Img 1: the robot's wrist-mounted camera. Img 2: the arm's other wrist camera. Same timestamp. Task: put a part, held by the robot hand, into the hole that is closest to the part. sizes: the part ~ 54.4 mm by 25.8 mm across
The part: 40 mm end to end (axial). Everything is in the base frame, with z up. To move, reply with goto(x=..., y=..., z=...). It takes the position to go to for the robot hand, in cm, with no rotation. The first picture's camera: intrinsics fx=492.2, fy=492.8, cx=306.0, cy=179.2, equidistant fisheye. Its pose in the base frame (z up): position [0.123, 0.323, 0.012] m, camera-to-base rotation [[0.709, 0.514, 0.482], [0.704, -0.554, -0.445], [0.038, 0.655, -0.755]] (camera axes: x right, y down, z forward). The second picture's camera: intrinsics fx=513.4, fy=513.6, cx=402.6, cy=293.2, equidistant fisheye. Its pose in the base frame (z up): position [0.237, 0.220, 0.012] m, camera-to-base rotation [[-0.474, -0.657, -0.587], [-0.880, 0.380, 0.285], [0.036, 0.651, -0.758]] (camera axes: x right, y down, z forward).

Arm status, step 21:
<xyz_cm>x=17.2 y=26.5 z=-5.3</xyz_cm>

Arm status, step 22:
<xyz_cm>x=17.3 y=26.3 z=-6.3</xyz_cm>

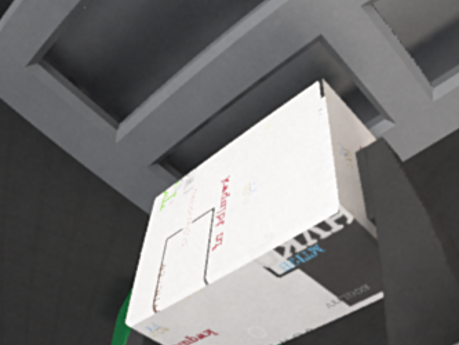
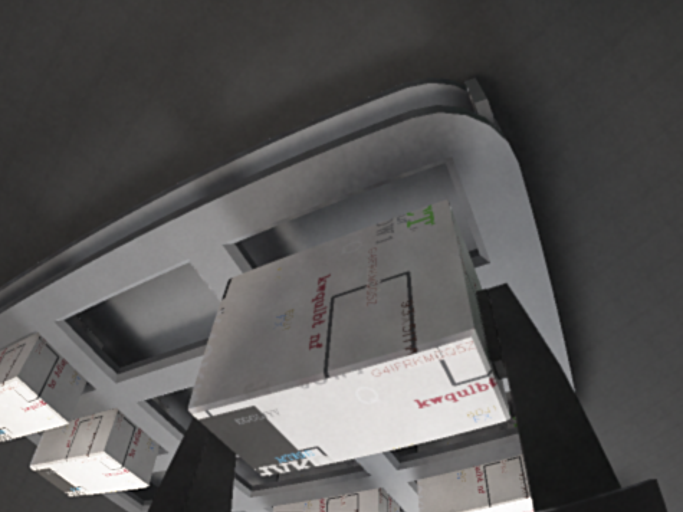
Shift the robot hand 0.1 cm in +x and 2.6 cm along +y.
goto(x=17.4, y=28.9, z=-6.3)
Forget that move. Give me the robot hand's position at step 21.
x=17.2 y=26.5 z=-5.3
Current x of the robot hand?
17.3 cm
